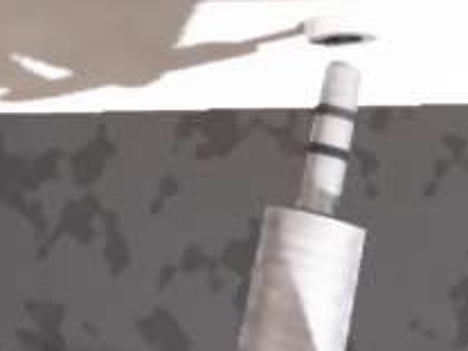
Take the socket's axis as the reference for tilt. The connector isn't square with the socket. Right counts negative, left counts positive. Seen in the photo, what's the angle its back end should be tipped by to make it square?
-15°
